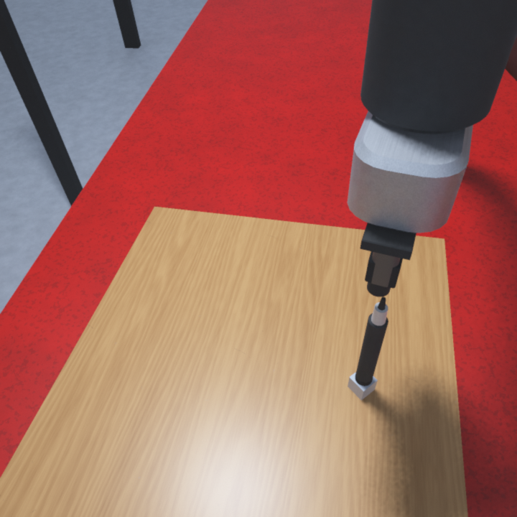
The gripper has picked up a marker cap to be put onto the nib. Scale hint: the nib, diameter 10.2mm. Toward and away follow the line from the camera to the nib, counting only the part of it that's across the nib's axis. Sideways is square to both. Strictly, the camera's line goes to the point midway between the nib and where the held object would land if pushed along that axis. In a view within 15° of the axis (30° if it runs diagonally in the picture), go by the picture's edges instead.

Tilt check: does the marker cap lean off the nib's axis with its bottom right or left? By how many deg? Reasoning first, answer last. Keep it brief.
Bottom at (378, 288)
10 mm back along its center line: (380, 278)
If it were straight, that would be at (380, 278)
The difference has a component of 0.0 px left
At about 1.61 px/mm, that's 0.0 / 1.61 = 0.0 mm
Its tail end leans asin(0.0 / 10) = 0° that way
So: 0°
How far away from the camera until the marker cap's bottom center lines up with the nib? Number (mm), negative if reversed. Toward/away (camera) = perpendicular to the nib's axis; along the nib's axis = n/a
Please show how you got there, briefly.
Bottom at (378, 288), nib at (383, 298)
Gap along the axis ≈ 11.8 mm
Pushed straight on, it lands at (375, 299)
Its miss has a component of 2.6 px towards the camera
Scale that way ≈ 1.14 px/mm
Offset = 2.6 / 1.14 = 2.3 mm
So: 2.3
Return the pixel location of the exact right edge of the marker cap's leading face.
(389, 291)
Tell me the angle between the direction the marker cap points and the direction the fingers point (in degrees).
0
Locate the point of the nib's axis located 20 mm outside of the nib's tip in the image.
(388, 279)
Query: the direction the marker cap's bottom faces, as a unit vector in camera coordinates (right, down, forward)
[0.05, 0.68, 0.73]
